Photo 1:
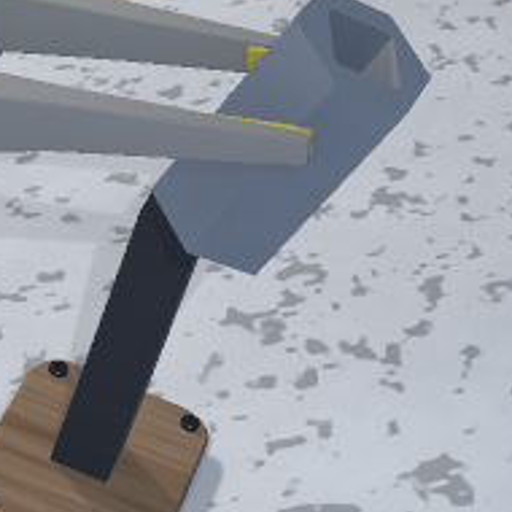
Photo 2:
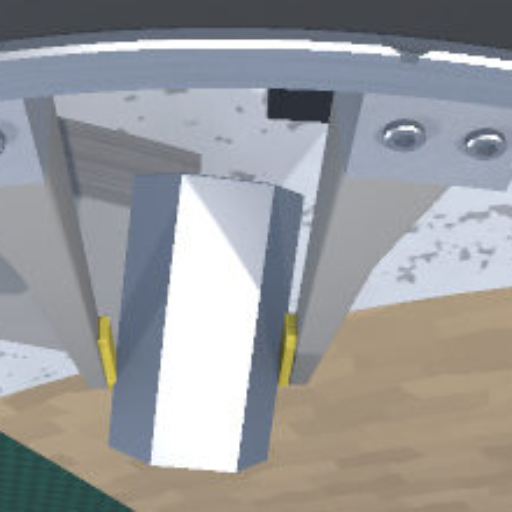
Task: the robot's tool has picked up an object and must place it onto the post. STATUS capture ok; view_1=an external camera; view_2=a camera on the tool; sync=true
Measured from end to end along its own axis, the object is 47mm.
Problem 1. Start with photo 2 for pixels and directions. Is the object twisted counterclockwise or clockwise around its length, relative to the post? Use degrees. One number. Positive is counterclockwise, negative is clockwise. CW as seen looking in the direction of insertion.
+23

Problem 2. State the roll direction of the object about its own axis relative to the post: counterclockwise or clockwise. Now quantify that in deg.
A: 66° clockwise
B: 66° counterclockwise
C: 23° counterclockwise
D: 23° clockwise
C

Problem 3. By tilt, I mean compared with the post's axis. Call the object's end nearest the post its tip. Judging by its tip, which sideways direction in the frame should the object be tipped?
Left

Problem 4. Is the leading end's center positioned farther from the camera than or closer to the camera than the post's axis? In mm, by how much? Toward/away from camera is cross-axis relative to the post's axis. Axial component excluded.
Farther, 7.2 mm

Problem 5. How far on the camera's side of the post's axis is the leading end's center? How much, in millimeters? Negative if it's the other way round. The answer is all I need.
-7.2

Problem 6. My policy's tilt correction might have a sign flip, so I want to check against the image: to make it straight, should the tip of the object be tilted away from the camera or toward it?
The tip should be tilted away from the camera.

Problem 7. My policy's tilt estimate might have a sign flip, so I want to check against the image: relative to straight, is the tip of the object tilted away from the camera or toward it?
The tip is tilted toward the camera.

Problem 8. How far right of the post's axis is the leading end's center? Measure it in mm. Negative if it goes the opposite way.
-13.5

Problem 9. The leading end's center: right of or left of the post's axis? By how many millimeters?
Left, 13.5 mm
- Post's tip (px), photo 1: (179, 209)
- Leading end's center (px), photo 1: (217, 214)
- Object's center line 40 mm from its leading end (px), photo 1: (342, 74)
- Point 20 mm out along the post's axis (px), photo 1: (211, 126)
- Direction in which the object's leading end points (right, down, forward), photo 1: [-0.59, 0.59, 0.55]
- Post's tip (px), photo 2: (309, 105)
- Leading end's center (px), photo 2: (220, 183)
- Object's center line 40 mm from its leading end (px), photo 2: (192, 415)
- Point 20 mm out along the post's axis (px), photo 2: (307, 218)
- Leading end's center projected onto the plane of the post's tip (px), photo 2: (223, 120)
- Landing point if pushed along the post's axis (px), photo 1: (198, 263)

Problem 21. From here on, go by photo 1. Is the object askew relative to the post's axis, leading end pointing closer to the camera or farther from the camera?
Farther

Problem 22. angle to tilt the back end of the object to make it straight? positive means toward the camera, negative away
-6°

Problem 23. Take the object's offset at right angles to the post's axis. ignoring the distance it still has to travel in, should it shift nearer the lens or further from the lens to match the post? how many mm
further from the lens, 13.8 mm

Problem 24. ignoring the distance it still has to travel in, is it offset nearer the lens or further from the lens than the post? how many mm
nearer the lens, 13.8 mm

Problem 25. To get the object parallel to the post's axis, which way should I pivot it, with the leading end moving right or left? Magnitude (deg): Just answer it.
Right, 15°
